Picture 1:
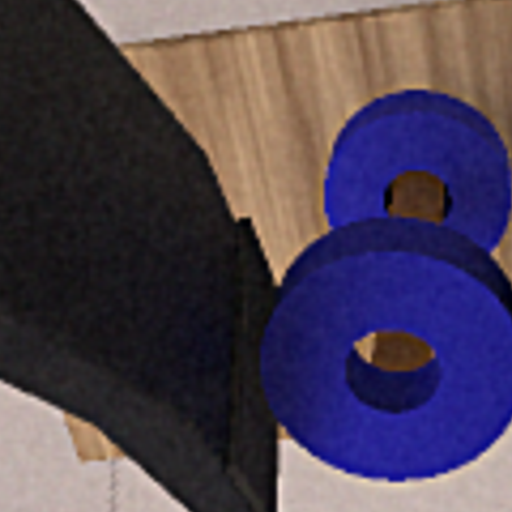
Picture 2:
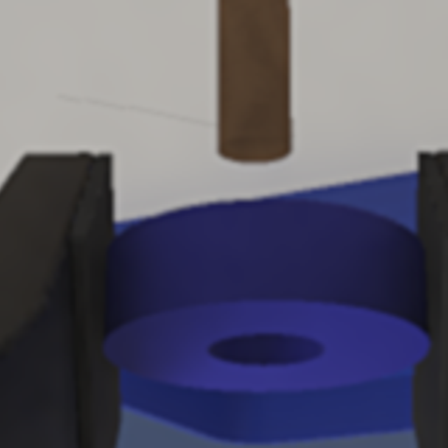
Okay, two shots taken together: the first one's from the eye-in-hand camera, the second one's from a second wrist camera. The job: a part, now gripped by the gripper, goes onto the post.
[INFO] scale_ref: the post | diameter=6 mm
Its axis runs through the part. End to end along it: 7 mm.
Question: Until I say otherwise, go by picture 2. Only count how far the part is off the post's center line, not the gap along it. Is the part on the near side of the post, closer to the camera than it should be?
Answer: Yes
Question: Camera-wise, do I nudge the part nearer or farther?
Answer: farther
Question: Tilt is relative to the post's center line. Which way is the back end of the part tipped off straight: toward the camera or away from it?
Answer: The back end is tipped toward the camera.
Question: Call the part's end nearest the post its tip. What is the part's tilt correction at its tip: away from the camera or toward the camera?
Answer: The tip needs 2° toward the camera.
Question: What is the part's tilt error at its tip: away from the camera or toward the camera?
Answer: The tip is off by 2° away from the camera.
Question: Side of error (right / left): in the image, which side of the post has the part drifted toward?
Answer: Right
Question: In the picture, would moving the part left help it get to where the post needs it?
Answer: Yes
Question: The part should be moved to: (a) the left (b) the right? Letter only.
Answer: a
